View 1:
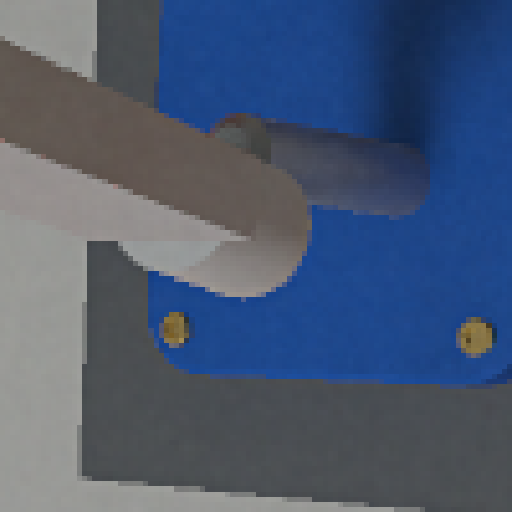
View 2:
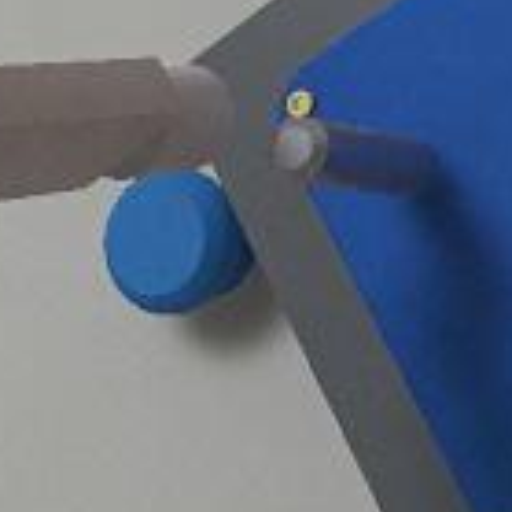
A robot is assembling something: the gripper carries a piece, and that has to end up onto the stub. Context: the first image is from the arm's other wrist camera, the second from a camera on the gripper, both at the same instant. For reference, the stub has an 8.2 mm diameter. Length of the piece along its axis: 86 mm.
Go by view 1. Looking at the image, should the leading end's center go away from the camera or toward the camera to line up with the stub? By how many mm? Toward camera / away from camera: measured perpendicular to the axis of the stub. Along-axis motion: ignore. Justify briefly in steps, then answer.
View 1: leading end at [249, 231], stub at [228, 151]
View 2: leading end at [188, 118], stub at [292, 148]
Let g be the gap along the axis, d the offset away from view 1's camera, and s the offset downward in view 1
s ≈ 7.5 mm
In view 1 it looks -3.5 mm out along the axis: 0.57 g + 0.82 d - 0.03 s = -3.5
In view 2 it looks 13.1 mm out along the axis: 0.47 g - 0.74 d + 0.48 s = 13.1
Solving: g = 6.6 mm, d = -8.6 mm
So: 8.6 mm away
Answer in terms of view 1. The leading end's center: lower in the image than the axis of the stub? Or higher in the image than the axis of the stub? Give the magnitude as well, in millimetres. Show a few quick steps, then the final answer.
Leading end at [249, 231], stub at [228, 151]
Gap along the axis ≈ 6.8 mm
Pushed straight on, it lands at [287, 236]
Its miss has a component of 75.0 px down in the image
Scale that way ≈ 10.0 px/mm
Offset = 75.0 / 10.0 = 7.5 mm
So: 7.5 mm lower
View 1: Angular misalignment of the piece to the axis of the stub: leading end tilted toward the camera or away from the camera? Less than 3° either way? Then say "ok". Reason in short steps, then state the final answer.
Leading end at [249, 231]
30 mm back along its center line: [84, 165]
If it were straight, that would be at [55, 206]
The difference has a component of 19.1 px toward the camera
At about 9.14 px/mm, that's 19.1 / 9.14 = 2.1 mm
Its tail end leans asin(2.1 / 30) = 4° that way, so its leading end points away from the camera
So: Away
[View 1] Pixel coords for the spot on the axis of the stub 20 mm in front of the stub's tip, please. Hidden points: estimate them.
[109, 130]
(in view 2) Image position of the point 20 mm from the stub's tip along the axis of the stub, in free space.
[207, 134]
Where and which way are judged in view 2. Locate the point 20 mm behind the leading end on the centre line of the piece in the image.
[94, 127]
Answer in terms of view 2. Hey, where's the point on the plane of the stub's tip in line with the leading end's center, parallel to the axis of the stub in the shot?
[216, 122]
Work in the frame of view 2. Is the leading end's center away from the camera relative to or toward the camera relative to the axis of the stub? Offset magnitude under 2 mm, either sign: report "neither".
Away
